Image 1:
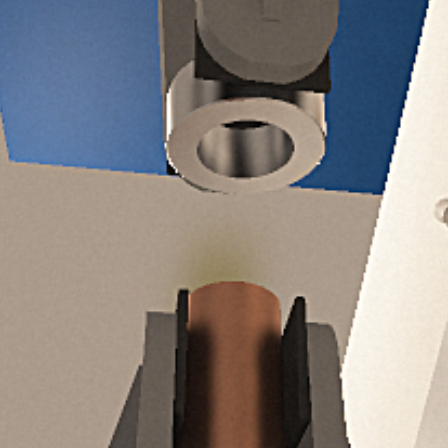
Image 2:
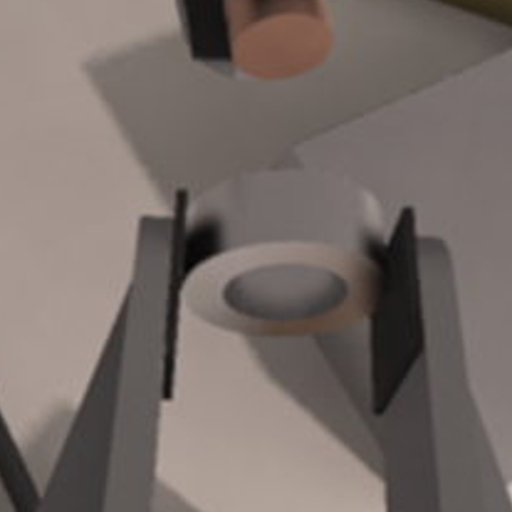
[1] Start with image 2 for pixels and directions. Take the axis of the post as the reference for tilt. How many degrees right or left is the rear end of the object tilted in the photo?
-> 6.3° left.

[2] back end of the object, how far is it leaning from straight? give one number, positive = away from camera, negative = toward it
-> -3.7°

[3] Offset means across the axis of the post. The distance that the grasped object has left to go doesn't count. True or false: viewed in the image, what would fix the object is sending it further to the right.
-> True

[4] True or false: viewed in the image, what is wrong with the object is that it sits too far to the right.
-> False
